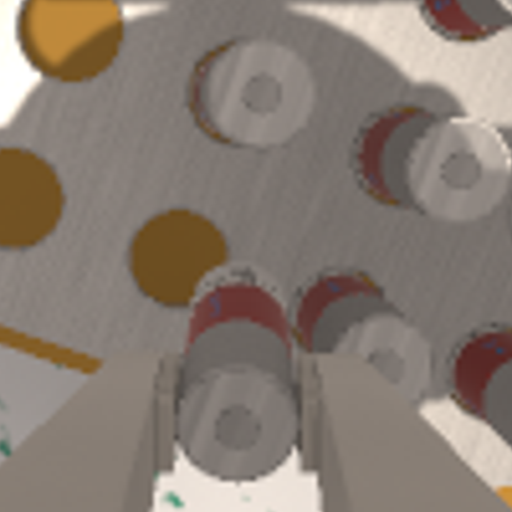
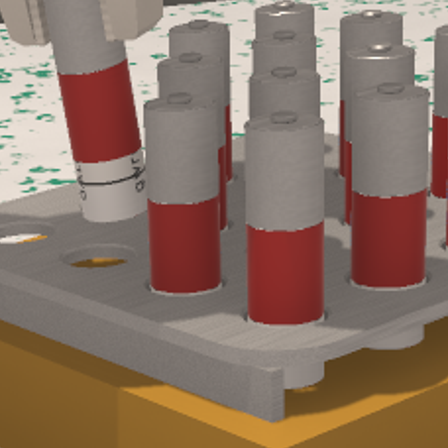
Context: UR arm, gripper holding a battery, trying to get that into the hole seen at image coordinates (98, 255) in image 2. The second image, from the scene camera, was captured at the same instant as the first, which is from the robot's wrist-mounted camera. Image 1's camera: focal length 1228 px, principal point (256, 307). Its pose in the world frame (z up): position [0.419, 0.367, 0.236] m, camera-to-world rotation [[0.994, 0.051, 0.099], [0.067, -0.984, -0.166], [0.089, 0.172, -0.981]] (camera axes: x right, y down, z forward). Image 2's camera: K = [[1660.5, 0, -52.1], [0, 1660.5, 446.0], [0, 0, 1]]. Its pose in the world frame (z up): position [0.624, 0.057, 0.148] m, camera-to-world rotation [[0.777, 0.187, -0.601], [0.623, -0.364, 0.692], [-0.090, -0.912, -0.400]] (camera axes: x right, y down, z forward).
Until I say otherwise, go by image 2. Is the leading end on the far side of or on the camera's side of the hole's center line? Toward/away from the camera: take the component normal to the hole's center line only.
Camera's side
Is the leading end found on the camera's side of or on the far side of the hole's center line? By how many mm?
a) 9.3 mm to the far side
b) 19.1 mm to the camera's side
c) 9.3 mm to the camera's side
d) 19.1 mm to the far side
c
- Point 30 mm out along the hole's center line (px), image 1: (185, 289)
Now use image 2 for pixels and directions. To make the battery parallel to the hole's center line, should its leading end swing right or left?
Left
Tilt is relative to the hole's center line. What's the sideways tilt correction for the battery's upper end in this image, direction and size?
Right, 7°
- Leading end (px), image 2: (117, 211)
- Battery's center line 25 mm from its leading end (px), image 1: (238, 357)
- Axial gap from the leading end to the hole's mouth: 12.3 mm
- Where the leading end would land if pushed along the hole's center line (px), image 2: (120, 267)
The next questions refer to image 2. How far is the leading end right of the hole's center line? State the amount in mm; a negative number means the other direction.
4.6
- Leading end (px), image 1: (238, 306)
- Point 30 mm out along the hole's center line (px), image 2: (90, 118)
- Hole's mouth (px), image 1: (179, 259)
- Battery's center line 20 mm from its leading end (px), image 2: (101, 118)
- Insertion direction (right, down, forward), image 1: [-0.09, -0.17, 0.98]
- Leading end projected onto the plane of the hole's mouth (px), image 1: (233, 293)
